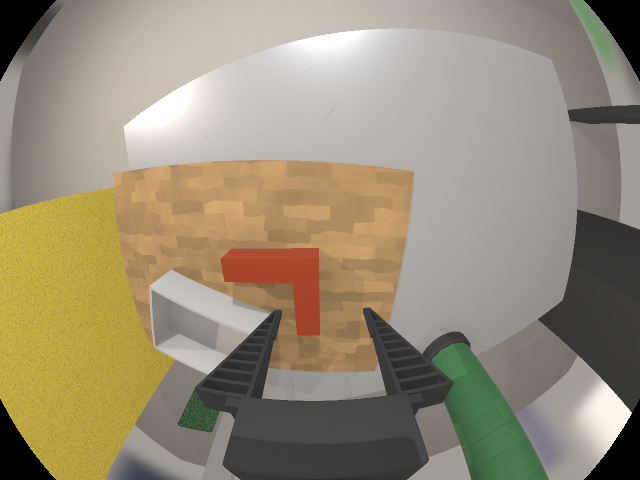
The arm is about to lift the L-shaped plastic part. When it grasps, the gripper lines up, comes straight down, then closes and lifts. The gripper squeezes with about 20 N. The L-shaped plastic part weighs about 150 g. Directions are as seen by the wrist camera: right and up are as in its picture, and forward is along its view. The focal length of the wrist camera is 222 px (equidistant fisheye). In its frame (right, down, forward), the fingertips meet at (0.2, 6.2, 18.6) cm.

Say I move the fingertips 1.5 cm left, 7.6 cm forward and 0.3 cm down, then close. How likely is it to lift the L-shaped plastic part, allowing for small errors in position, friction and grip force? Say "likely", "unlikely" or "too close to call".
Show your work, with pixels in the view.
Open fingertips: (280, 294) and (338, 293)
Their height above the table: 0.9 cm
Way in: clear.
The fingers overlap it by 2.5 cm from their tips.
Width at the pads: 2.7 cm
Once gripped, the pads press on it head-on.
Weight: about 150 g
Center of mass: (286, 281), 3.2 cm horizontally from the middle of where it's gripped
The pads can hold that.
Answer: likely
